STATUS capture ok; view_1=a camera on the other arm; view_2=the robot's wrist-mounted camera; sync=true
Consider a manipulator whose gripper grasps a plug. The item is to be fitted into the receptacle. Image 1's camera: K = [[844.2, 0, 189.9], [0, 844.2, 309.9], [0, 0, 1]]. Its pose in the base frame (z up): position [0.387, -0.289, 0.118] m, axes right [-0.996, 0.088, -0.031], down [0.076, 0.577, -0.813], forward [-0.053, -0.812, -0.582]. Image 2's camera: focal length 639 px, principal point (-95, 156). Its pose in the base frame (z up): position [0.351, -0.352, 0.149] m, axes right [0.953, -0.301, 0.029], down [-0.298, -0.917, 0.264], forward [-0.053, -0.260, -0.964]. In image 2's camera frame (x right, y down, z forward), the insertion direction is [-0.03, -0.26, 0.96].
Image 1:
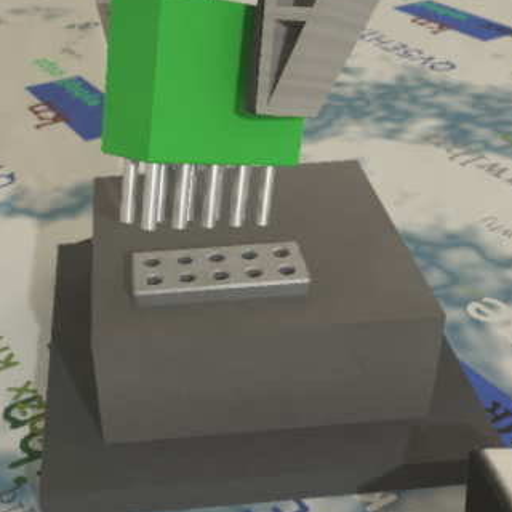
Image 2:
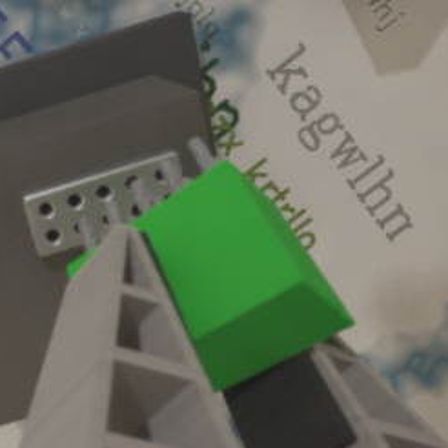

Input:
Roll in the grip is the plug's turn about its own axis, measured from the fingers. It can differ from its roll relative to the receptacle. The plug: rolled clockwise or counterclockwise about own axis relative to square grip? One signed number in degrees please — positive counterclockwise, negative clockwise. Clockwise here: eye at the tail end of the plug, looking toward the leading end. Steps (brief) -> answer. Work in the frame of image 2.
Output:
Across its leading end, its midline runs from (89, 233) to (211, 148)
Square in the fingers, that would run from (107, 242) to (192, 137)
So it's rolled about 19° clockwise
So: -19
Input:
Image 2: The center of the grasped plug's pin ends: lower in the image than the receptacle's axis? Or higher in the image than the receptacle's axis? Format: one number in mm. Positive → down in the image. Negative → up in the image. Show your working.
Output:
Leading end at (147, 193), receptacle at (107, 206)
Gap along the axis ≈ 10.6 mm
Pushed straight in, it lands at (122, 173)
Its miss has a component of 33.3 px up in the image
Scale that way ≈ 5.67 px/mm
Offset = 33.3 / 5.67 = 5.9 mm
So: -5.9
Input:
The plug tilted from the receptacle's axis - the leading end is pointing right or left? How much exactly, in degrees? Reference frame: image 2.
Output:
Right, 3°
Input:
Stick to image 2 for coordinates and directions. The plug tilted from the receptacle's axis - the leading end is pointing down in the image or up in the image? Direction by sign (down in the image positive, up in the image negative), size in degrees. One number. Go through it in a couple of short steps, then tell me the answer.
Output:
Leading end at (147, 193)
20 mm back along its center line: (192, 295)
If it were straight, that would be at (212, 246)
The difference has a component of 54.6 px down in the image
At about 7.48 px/mm, that's 54.6 / 7.48 = 7.3 mm
Its tail end leans asin(7.3 / 20) = 21° that way, so its leading end points up in the image
So: -21
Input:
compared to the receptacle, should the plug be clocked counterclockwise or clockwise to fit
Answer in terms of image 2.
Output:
clockwise
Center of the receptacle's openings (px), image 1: (218, 265)
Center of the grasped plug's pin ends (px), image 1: (196, 223)
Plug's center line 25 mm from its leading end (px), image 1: (214, 39)
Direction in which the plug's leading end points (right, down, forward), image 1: [-0.09, 0.96, 0.26]
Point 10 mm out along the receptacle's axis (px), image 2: (129, 228)
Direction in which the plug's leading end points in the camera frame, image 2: [0.02, -0.60, 0.80]
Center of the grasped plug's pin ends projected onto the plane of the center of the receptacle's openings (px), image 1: (198, 285)
